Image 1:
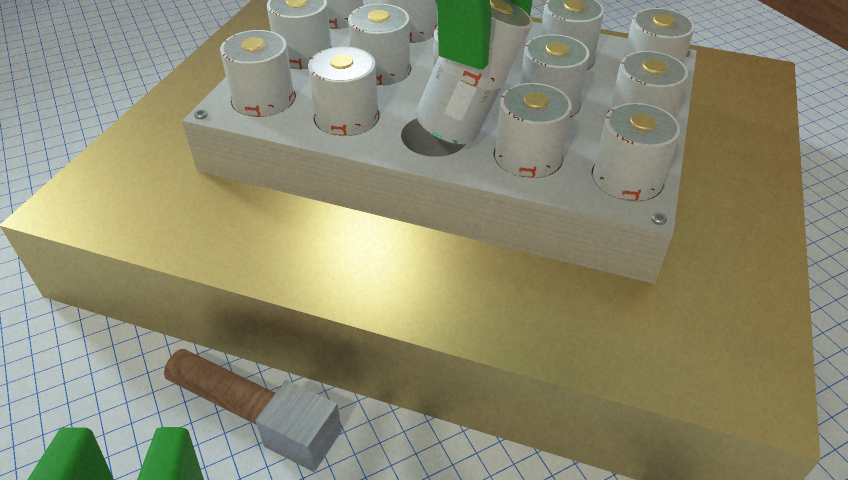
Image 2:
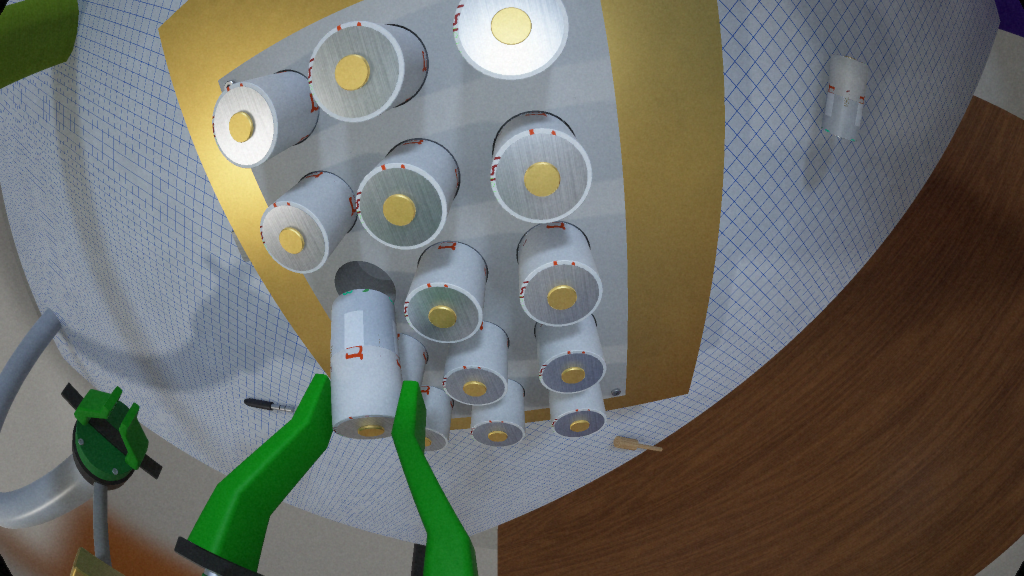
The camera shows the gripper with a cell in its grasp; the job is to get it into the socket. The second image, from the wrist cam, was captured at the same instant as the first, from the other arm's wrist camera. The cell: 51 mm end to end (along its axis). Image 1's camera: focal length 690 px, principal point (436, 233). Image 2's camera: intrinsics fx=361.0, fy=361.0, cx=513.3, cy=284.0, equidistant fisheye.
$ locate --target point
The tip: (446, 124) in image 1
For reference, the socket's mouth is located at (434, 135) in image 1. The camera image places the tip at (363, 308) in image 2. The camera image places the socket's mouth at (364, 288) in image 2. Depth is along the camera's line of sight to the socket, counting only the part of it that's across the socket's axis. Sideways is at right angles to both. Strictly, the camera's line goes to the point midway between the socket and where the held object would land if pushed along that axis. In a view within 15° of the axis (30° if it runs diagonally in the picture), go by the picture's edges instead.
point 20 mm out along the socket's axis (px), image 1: (435, 92)
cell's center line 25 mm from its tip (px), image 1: (471, 69)
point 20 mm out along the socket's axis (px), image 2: (348, 321)
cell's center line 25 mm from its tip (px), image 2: (365, 363)
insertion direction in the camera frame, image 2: [-0.01, -0.59, 0.81]
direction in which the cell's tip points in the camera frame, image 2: [-0.26, -0.76, 0.60]
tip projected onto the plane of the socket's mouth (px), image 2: (368, 298)
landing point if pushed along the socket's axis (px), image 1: (445, 138)
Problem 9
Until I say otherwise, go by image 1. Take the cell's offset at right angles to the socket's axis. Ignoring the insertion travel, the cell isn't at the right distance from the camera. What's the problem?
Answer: It's too close to the camera.
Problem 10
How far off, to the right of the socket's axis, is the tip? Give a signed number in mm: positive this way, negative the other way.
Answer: +4.4
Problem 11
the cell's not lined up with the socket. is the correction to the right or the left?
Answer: to the left
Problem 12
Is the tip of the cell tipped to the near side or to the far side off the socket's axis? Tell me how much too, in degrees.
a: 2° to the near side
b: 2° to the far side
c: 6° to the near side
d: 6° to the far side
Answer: c
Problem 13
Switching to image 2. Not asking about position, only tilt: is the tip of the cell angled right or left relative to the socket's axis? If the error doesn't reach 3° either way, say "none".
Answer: left
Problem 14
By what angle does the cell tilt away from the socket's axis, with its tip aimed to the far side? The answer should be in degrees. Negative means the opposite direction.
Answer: -4
